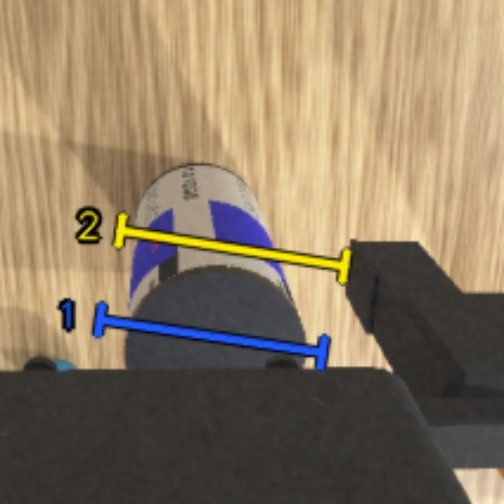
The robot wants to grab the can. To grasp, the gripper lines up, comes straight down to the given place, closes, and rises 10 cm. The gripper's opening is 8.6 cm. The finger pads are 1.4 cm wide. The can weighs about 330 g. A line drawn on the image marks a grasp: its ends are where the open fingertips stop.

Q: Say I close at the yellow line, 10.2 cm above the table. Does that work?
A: No
